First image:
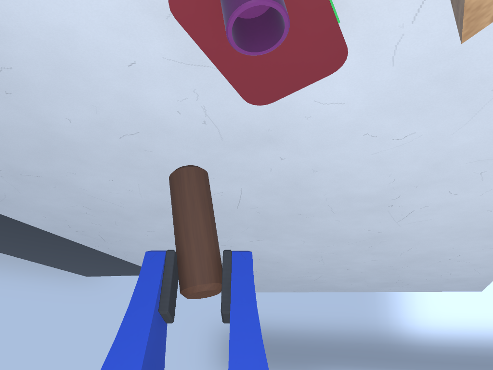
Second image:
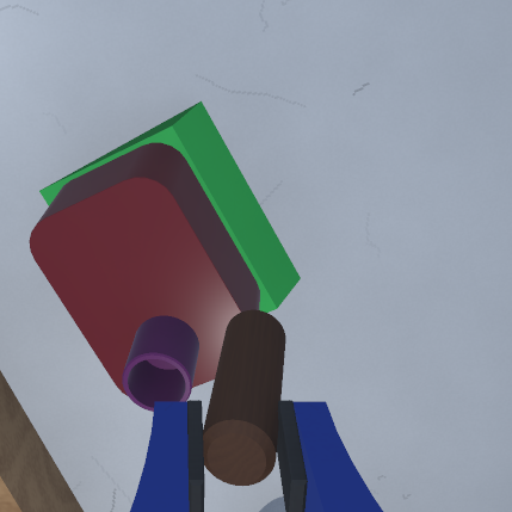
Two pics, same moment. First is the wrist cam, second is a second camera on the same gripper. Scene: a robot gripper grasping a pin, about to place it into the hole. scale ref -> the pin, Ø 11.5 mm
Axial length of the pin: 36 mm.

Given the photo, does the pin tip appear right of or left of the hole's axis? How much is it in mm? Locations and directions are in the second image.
Right, 18.8 mm
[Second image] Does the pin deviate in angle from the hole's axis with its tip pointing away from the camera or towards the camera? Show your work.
If it were straight, the pin would be seen about 34° from end-on
It's seen about 31° from end-on
Its back end leans 34 - 31 = 3° towards the camera, so its tip points away from the camera
Answer: Away
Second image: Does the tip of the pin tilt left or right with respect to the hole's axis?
Right
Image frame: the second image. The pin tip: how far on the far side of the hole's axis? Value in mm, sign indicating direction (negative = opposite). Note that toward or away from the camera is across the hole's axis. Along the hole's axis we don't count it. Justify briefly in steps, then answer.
The second image: tip at (256, 333), hole at (156, 384)
The first image: tip at (188, 172), hole at (258, 30)
Let g be the gap along the axis, d the offset away from the second image's camera, and s the offset to the right in the second image
s ≈ 18.8 mm
In the second image it looks -13.7 mm out along the axis: 0.63 g + 0.78 d - 0.06 s = -13.7
In the first image it looks 32.1 mm out along the axis: 0.61 g - 0.73 d - 0.29 s = 32.1
Solving: g = 21.5 mm, d = -33.5 mm
Answer: -33.5
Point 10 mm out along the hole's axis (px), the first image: (264, 56)
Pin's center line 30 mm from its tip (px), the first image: (200, 272)
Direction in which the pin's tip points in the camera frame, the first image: [-0.17, -0.88, 0.44]
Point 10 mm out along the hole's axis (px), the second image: (149, 412)
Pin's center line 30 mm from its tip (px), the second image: (240, 434)
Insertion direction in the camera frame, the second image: [0.14, -0.31, 0.94]
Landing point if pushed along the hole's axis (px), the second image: (260, 276)
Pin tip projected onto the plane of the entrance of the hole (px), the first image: (184, 118)
